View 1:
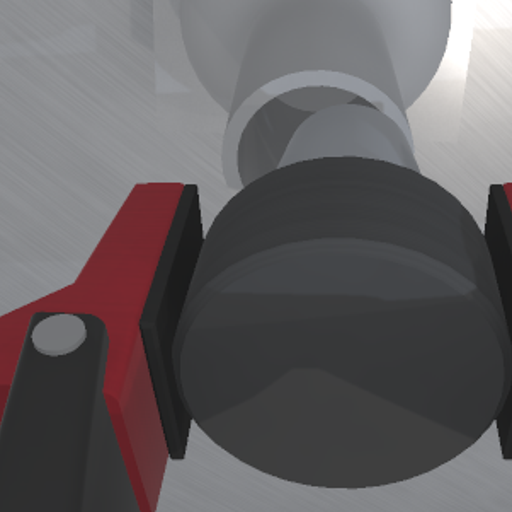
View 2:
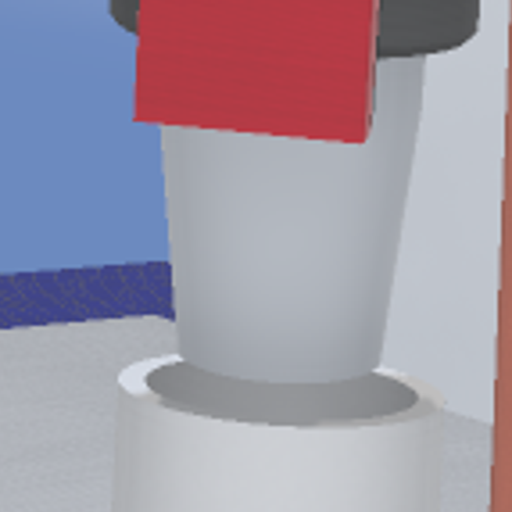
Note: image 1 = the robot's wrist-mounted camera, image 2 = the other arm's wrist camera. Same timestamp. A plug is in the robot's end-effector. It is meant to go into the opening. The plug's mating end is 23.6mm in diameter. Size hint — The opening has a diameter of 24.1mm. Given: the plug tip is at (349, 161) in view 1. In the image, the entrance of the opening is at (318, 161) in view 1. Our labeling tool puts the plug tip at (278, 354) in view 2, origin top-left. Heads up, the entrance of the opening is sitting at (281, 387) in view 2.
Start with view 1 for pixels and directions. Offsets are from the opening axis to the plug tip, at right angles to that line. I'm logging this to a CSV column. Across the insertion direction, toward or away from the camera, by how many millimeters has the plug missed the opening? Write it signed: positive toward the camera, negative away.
0.6
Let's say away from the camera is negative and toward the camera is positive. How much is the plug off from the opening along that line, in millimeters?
+0.6 mm
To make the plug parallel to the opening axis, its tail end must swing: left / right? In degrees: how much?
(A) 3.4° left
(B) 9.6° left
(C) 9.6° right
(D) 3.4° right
D
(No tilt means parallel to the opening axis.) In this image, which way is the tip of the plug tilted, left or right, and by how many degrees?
Right, 3.4 degrees
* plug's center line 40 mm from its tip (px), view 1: (342, 345)
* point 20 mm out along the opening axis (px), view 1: (319, 235)
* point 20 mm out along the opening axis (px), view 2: (292, 160)
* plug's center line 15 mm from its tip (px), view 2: (285, 188)
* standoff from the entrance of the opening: 1.9 mm
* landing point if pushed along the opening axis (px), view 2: (277, 375)
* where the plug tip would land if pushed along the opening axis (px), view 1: (348, 155)
